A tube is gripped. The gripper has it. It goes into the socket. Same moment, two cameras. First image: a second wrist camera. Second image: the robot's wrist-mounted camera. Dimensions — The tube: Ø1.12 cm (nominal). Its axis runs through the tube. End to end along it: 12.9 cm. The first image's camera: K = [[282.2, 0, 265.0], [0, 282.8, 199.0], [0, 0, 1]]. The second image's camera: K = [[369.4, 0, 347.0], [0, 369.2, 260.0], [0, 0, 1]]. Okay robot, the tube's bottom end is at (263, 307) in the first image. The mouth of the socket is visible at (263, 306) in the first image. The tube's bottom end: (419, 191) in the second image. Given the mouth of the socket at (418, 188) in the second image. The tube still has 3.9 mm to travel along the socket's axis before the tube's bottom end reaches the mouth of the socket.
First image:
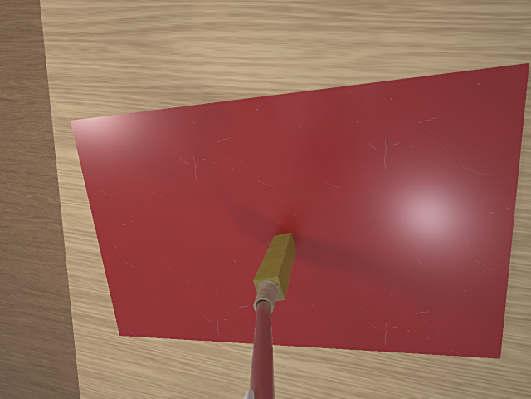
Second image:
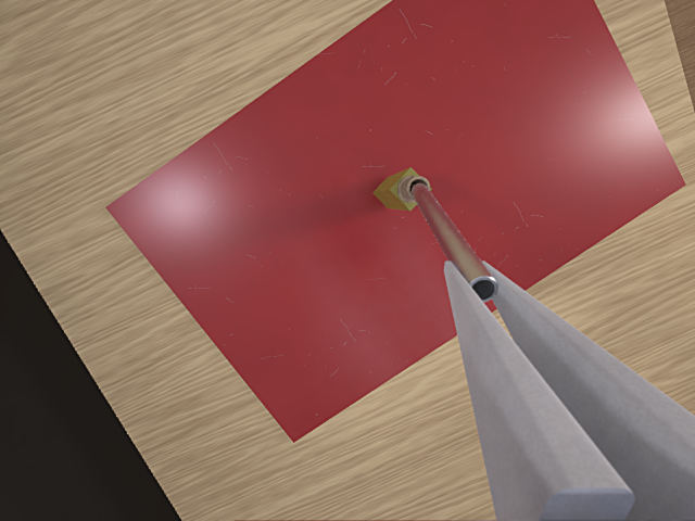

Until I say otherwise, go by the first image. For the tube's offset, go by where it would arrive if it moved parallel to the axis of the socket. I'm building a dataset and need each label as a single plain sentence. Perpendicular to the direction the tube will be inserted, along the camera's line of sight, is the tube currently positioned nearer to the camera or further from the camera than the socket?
It is positioned nearer to the camera.

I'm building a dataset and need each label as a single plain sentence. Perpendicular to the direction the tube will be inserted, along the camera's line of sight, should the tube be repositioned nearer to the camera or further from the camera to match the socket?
It should be repositioned further from the camera.

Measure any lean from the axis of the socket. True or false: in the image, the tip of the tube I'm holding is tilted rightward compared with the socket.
False

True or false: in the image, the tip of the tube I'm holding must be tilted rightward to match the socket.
True

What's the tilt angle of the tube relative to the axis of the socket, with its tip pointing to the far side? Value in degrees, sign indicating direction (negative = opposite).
16.2

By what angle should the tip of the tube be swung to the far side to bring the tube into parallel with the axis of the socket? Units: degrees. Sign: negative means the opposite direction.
-16.2

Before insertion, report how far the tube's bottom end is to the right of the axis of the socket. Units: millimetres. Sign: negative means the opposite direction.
0.7
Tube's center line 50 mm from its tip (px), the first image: (263, 339)
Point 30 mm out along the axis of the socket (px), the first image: (254, 332)
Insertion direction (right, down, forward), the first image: [0.19, -0.22, 0.96]
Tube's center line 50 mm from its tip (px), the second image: (435, 216)
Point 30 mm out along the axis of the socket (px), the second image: (430, 186)
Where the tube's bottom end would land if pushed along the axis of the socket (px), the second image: (418, 191)
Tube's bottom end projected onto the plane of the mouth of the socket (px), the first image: (264, 304)

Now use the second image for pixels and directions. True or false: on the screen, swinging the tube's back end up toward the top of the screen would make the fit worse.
False
